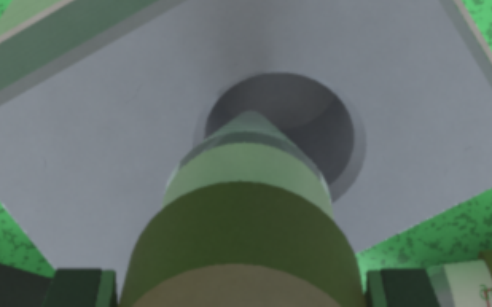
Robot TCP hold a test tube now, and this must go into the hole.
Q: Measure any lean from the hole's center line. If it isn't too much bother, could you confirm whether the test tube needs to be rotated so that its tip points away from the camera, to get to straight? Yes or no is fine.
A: No

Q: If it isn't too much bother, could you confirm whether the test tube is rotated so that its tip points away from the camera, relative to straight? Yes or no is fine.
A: Yes

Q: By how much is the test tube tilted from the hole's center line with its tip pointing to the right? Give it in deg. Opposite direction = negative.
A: 1

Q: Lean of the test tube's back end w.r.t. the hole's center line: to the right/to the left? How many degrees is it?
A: 1° left

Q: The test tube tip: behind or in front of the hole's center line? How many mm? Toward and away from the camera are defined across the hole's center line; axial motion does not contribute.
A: 5 mm in front

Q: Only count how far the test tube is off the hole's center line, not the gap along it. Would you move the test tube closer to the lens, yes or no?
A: No

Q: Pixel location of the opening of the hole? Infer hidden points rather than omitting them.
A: [279, 145]

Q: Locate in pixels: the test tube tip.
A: [250, 127]

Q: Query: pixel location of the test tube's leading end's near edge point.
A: [250, 110]

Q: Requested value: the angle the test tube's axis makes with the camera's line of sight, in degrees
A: 30

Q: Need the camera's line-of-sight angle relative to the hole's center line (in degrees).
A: 38

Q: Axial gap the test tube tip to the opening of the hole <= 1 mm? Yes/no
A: yes

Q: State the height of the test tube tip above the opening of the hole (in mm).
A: 1

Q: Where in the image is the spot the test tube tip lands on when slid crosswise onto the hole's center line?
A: [279, 147]

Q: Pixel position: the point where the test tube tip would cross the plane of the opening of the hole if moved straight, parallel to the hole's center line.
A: [250, 125]

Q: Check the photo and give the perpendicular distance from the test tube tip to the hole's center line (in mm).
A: 7
